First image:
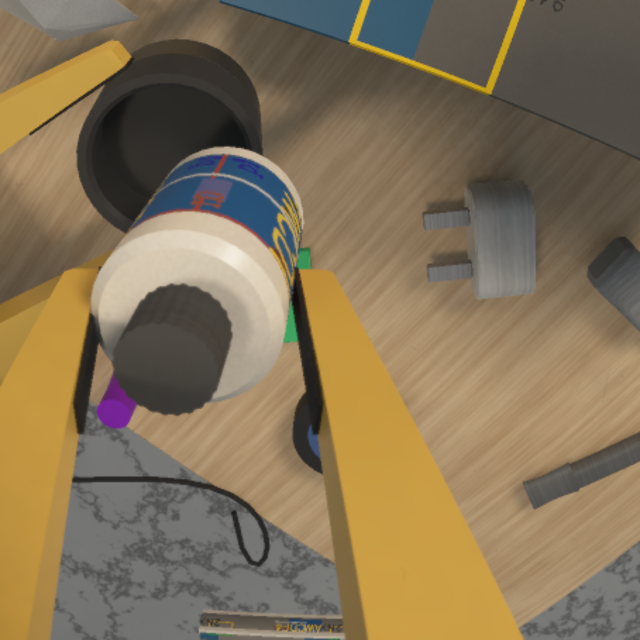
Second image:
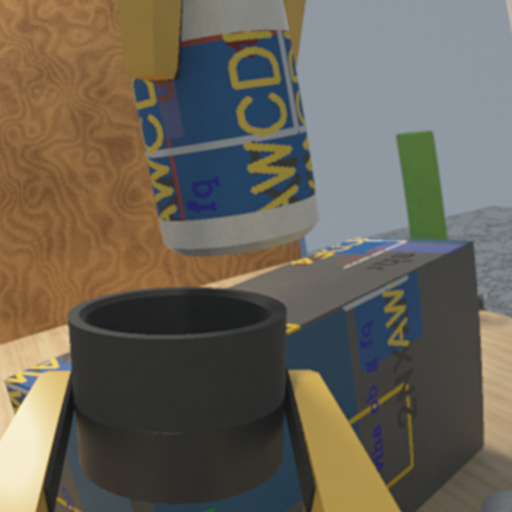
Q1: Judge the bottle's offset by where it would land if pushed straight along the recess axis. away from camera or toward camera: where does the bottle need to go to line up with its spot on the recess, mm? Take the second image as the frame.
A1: toward camera, 8.0 mm
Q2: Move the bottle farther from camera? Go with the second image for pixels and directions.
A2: No
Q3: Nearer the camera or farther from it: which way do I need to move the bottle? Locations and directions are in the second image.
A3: Nearer the camera.
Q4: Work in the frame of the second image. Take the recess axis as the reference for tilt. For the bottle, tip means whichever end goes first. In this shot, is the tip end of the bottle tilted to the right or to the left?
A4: It's tilted to the right.
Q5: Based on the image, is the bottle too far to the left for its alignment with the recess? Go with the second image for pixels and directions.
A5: No
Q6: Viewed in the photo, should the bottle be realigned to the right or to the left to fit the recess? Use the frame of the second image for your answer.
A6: Left
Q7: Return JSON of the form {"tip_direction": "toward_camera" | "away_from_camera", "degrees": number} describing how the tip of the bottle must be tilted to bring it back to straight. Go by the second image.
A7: {"tip_direction": "toward_camera", "degrees": 3}
